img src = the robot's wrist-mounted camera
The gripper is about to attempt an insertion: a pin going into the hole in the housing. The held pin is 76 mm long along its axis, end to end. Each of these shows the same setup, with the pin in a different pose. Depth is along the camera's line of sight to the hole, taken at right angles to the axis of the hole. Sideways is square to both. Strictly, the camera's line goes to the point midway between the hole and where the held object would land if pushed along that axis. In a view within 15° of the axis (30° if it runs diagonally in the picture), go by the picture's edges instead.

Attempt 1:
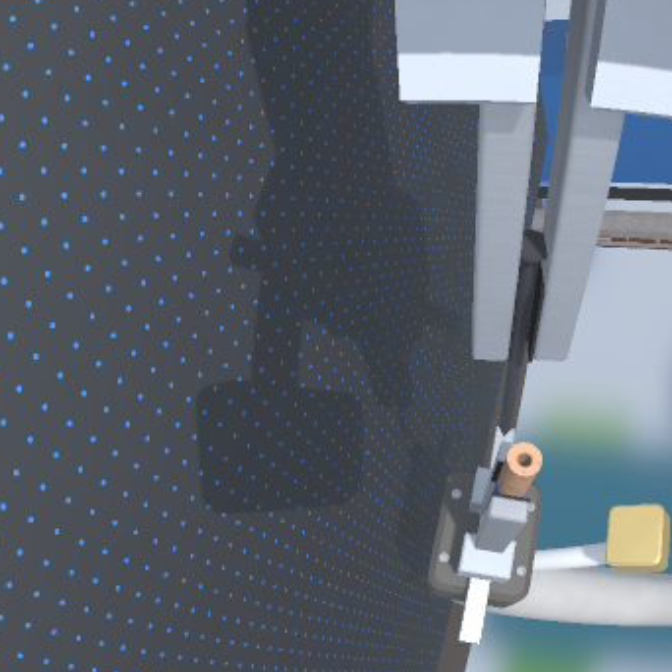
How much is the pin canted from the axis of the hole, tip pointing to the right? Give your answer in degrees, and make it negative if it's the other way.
5
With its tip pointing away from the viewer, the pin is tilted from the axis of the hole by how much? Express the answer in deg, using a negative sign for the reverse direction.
-5
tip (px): (504, 435)
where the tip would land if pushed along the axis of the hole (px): (502, 440)
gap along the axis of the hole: 4.3 mm

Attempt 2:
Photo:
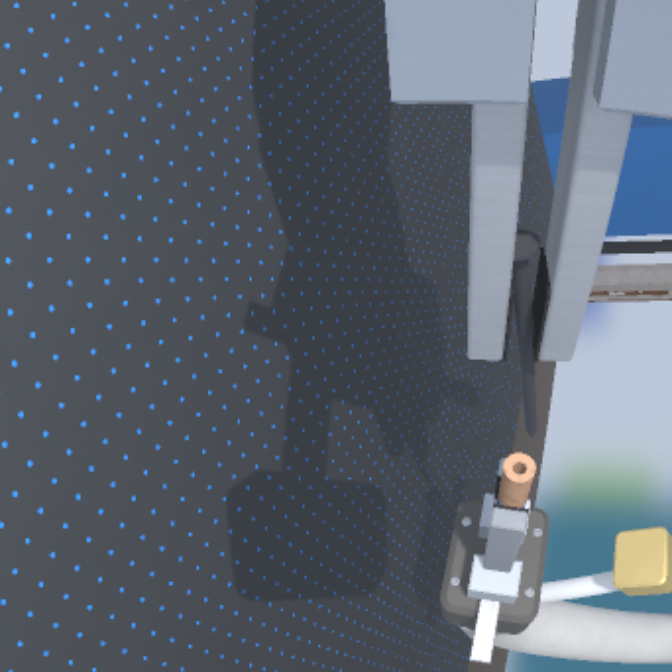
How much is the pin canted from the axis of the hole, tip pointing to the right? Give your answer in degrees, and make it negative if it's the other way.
8
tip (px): (532, 437)
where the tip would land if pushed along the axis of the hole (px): (524, 467)
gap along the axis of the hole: 21.2 mm

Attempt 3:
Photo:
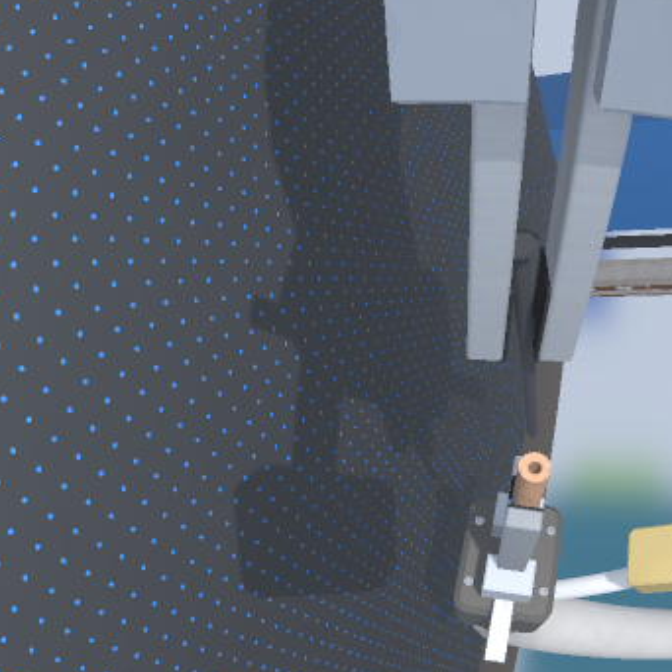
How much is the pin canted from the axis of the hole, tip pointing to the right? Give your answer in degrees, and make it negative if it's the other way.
8
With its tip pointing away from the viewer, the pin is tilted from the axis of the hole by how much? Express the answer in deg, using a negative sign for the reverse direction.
0
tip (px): (532, 439)
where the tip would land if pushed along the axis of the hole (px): (526, 465)
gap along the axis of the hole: 19.2 mm
